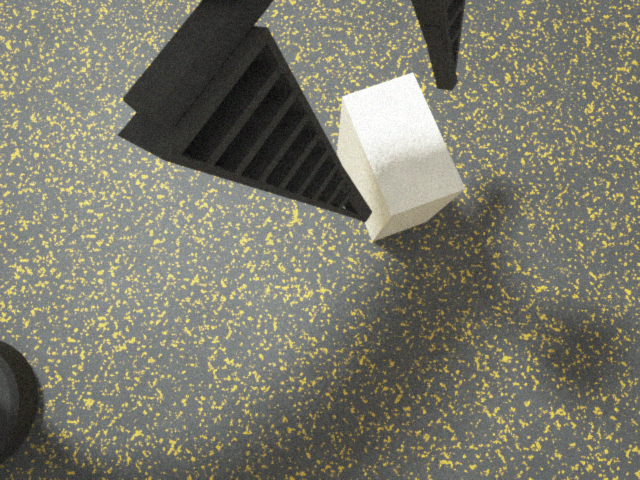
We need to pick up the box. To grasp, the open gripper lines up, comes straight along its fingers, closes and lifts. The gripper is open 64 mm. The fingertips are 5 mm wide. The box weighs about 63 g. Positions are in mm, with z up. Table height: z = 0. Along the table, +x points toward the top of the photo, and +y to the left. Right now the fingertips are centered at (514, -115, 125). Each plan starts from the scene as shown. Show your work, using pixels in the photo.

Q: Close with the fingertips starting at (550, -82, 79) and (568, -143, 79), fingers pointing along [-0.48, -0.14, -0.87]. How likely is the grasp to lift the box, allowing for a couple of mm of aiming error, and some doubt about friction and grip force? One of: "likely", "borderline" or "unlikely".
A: Open fingertips: (326, 121) and (434, 91)
Their height above the table: 79 mm
Way in: clear.
The fingers overlap it by 2 mm from their tips.
Width at the pads: 43 mm
Once gripped, the pads press on it about 10° from head-on.
Weight: about 63 g
Center of mass: (390, 167)
The pads can hold that.
Answer: likely

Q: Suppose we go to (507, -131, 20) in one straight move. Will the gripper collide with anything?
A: Path of the gripper's tip: (406, 147) to (396, 220)
Height above the table: 125 mm to 20 mm
After 44 mm, a finger hits the box at (430, 131).
Answer: Yes

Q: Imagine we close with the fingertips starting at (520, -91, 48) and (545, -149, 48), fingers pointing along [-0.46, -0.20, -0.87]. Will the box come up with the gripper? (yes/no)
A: Open fingertips: (339, 189) and (432, 151)
Their height above the table: 48 mm
Way in: clear.
The fingers overlap it by 38 mm from their tips.
Width at the pads: 42 mm
Once gripped, the pads press on it head-on.
Weight: about 63 g
Center of mass: (390, 167)
The pads can hold that.
Answer: yes

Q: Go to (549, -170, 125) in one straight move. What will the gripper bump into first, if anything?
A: Path of the gripper's tip: (406, 147) to (527, 72)
Height above the table: 125 mm to 125 mm
Nothing is in the way.
Answer: Nothing

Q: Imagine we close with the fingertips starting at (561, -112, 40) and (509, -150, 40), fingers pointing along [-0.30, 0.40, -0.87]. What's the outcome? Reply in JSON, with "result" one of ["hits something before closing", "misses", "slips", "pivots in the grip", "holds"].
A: Open fingertips: (371, 133) and (432, 209)
Their height above the table: 40 mm
Way in: a finger hits the box at (411, 73).
Answer: {"result": "hits something before closing"}
